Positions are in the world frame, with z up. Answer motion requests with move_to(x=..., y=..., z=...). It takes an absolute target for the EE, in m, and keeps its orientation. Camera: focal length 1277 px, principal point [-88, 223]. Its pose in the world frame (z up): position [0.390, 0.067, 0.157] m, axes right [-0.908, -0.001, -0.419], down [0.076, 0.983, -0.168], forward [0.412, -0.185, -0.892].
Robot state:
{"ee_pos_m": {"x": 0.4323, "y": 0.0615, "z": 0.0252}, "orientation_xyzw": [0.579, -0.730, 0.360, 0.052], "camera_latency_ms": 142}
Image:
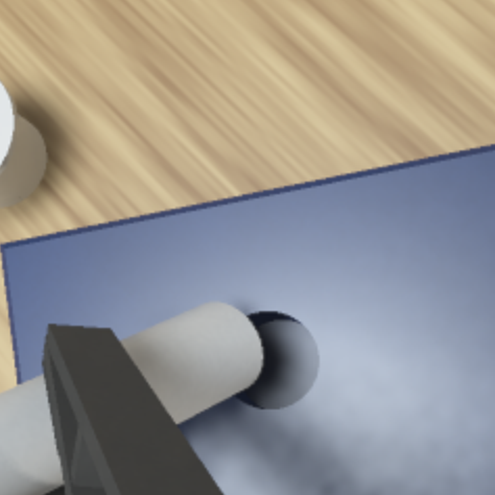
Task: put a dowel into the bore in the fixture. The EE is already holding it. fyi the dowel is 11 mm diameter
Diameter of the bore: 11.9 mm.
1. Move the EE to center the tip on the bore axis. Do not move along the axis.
move_to(x=0.4286, y=0.0633, z=0.0252)
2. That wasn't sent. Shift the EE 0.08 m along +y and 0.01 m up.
move_to(x=0.4323, y=0.1415, z=0.0352)
